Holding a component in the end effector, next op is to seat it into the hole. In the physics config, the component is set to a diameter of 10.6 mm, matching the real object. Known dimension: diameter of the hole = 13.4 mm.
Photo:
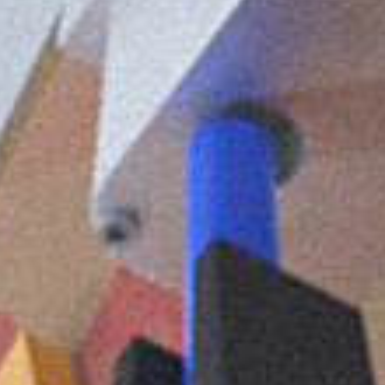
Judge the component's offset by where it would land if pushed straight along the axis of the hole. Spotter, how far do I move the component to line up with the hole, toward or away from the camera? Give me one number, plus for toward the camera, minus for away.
-1.7 mm

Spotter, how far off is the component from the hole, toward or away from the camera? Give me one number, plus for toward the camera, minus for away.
+1.7 mm

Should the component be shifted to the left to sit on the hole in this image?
No

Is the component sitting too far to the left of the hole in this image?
Yes
